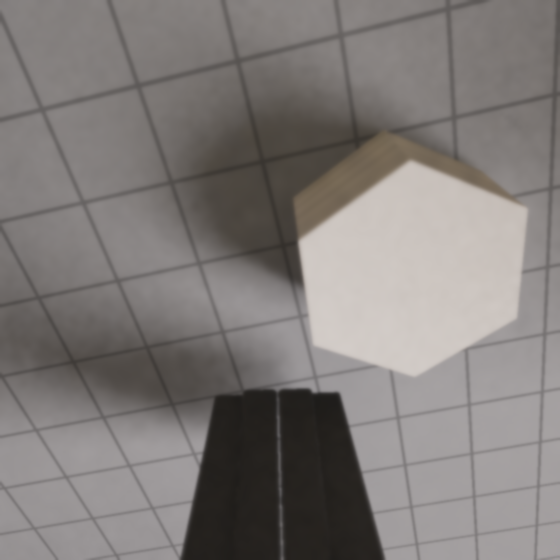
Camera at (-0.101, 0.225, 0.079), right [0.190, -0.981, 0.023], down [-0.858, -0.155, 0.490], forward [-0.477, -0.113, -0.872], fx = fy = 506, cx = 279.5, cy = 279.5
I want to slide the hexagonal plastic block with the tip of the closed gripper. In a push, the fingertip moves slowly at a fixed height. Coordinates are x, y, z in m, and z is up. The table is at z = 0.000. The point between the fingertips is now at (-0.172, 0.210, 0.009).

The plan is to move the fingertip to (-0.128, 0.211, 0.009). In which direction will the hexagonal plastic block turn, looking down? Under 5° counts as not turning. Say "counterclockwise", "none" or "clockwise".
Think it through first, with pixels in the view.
The push goes from (278, 432) to (325, 219).
In the view, it goes mostly up.
The center of mass is at (399, 255).
The push's line passes left of the center of mass.
Pushing up, left of the center of mass, turns it clockwise.
Answer: clockwise

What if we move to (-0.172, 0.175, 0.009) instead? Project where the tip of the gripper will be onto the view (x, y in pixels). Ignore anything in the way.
(450, 453)

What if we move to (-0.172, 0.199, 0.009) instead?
(334, 438)

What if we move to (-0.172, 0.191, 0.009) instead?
(376, 444)
